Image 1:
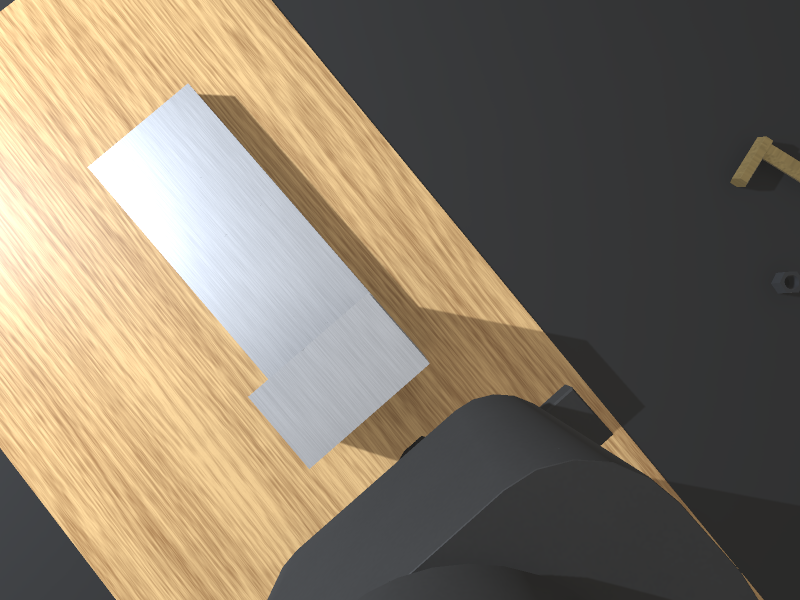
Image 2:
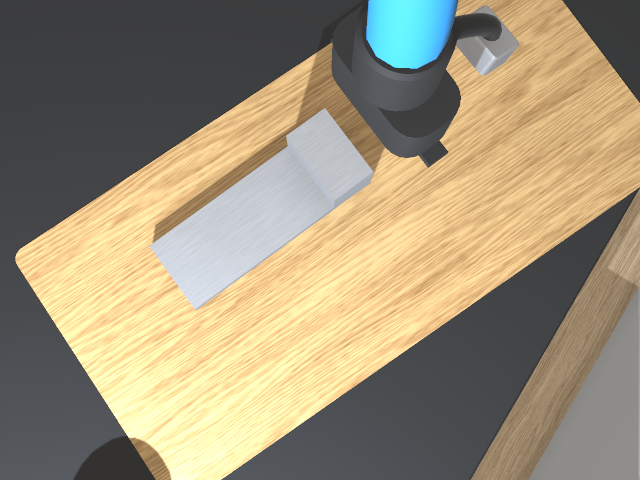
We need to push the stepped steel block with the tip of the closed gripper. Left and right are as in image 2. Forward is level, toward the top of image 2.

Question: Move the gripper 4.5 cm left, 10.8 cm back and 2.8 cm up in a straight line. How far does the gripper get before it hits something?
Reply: About 2.8 cm
